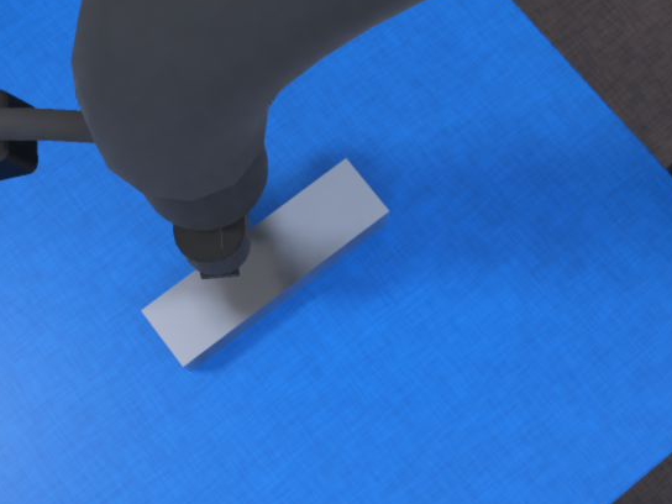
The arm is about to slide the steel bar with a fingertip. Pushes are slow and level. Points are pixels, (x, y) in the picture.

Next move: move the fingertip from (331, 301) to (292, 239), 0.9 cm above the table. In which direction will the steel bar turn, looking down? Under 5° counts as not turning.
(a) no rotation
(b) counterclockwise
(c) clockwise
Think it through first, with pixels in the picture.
In the picture, it goes mostly up.
The center of mass is at (268, 265).
The push's line passes right of the center of mass.
Pushing up, right of the center of mass, turns it counterclockwise.
Answer: b
